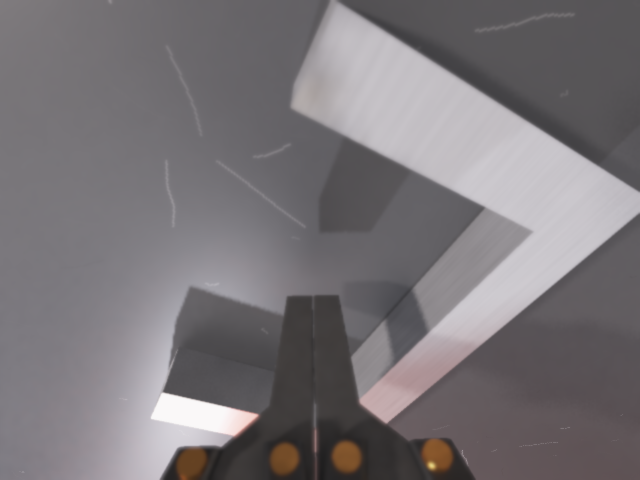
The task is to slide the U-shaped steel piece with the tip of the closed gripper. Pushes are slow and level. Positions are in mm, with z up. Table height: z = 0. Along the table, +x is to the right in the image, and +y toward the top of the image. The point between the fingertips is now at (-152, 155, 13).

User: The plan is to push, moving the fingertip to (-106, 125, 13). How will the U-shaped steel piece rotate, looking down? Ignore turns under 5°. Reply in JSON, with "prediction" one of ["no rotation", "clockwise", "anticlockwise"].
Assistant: {"prediction": "no rotation"}

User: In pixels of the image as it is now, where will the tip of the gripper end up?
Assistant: (457, 369)

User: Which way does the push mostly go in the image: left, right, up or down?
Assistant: right

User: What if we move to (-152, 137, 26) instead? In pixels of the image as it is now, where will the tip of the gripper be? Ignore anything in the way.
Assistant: (316, 391)

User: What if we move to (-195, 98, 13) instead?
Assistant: (196, 420)
